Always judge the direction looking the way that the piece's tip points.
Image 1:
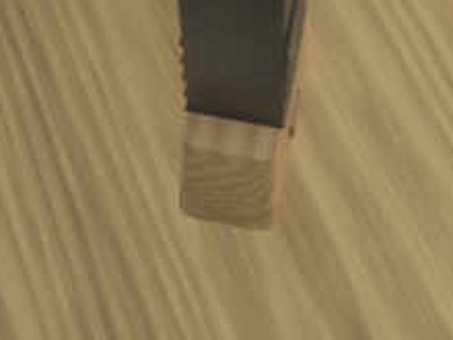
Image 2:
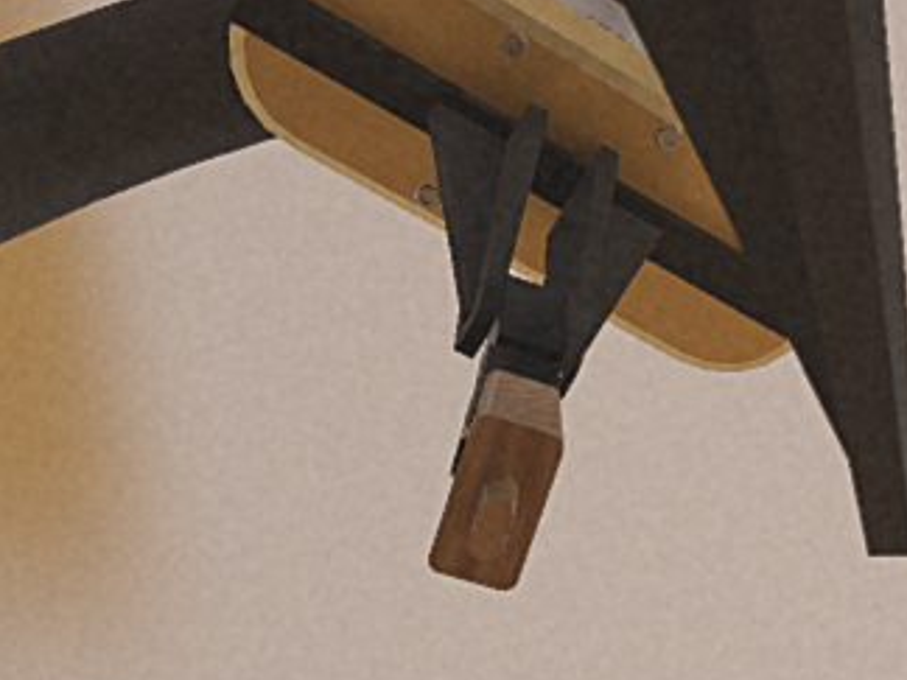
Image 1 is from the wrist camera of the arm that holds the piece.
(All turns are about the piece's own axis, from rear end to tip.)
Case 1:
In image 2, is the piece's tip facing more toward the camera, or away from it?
Toward

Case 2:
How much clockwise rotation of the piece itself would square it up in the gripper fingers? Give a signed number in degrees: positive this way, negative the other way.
-11

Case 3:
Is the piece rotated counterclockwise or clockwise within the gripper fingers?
Clockwise
